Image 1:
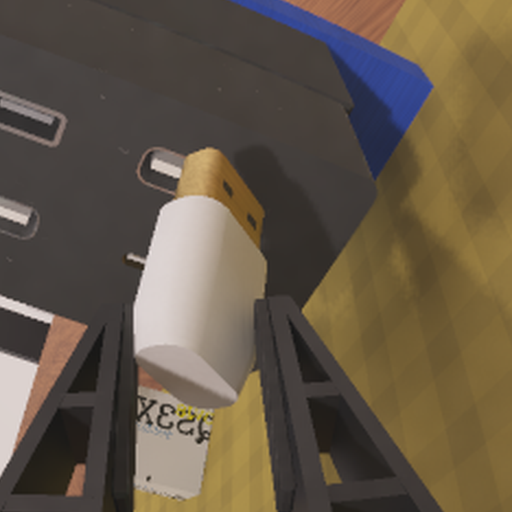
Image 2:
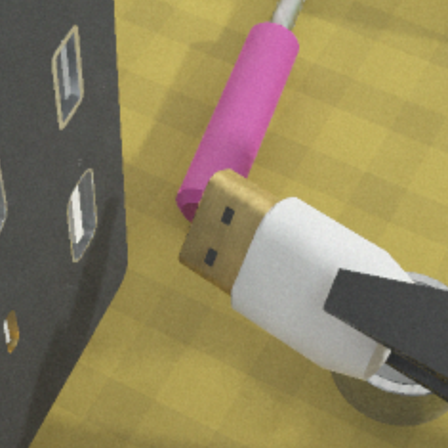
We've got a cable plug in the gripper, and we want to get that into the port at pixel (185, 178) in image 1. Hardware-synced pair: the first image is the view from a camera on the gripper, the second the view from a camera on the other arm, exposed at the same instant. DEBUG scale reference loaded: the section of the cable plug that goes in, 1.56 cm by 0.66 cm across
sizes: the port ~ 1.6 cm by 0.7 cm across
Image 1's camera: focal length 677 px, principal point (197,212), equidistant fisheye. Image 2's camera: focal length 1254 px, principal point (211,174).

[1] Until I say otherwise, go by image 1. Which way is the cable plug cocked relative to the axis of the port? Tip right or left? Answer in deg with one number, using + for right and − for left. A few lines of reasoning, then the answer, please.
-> Tip at (224,187)
30 mm back along its center line: (191,361)
If it were straight, that would be at (230,328)
The difference has a component of 38.2 px left
At about 8.64 px/mm, that's 38.2 / 8.64 = 4.4 mm
Its rear end leans asin(4.4 / 30) = 8° that way, so its tip points right
Final answer: 8

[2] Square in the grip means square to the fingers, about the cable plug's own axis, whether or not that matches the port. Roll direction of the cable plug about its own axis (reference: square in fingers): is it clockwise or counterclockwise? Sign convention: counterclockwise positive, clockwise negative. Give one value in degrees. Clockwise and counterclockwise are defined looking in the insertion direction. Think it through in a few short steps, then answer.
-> Across its tip, its midline runs from (206,193) to (244,181)
Square in the fingers, that would run from (203,185) to (246,189)
So it's rolled about 31° counterclockwise
Final answer: 31

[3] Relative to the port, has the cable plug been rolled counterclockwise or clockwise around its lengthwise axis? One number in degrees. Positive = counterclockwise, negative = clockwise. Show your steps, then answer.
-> Across its tip, its midline runs from (206,193) to (244,181)
Matched to the port, that would run from (216,201) to (233,173)
So it's rolled about 36° clockwise
Final answer: -36

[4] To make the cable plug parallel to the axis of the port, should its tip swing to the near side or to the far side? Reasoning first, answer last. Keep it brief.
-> If it were straight, the cable plug would be seen about 32° from end-on
It's seen about 44° from end-on
Its rear end leans 44 - 32 = 12° to the far side, so its tip points to the near side
Final answer: far side

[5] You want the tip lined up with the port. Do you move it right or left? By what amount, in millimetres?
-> left, 6.2 mm

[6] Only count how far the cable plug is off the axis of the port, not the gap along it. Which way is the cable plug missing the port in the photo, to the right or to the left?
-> It's missing it to the right.

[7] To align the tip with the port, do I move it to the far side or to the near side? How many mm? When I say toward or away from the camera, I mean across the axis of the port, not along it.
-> far side, 7.4 mm

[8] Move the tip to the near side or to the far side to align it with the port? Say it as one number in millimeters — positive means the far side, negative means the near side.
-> 7.4
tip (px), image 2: (203,215)
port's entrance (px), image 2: (82,216)
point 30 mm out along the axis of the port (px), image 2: (277,291)
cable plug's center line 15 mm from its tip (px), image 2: (286,267)
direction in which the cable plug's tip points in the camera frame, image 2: [-0.78, -0.48, 0.40]
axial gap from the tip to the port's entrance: 14.9 mm
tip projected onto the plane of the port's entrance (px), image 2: (111,181)
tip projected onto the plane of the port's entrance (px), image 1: (223,140)

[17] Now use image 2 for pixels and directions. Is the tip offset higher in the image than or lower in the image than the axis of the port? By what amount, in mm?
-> higher, 6.3 mm

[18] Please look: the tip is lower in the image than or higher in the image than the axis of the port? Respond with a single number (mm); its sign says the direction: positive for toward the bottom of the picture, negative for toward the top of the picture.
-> -6.3
